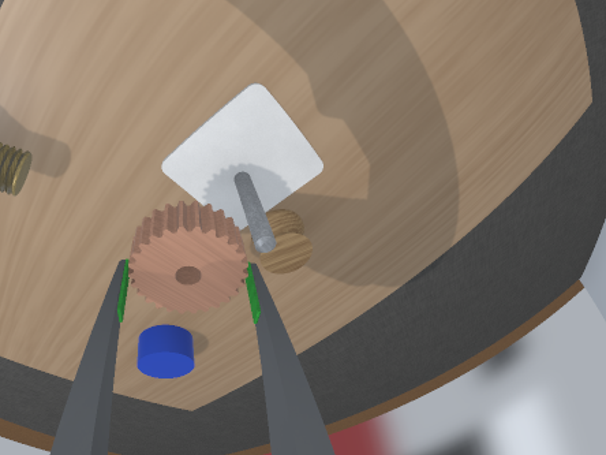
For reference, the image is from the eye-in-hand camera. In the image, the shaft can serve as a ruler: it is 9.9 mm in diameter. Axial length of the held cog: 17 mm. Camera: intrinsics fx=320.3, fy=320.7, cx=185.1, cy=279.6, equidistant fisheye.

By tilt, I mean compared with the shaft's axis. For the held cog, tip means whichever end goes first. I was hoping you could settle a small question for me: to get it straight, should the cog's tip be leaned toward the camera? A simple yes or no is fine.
Yes
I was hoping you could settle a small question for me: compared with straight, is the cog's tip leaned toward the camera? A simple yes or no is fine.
No
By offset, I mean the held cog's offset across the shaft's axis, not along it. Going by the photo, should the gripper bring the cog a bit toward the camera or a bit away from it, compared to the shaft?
A bit away from the camera, 10.3 mm.
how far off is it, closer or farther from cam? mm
closer, 10.3 mm
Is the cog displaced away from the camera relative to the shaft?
No
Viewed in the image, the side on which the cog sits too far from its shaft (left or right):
Left
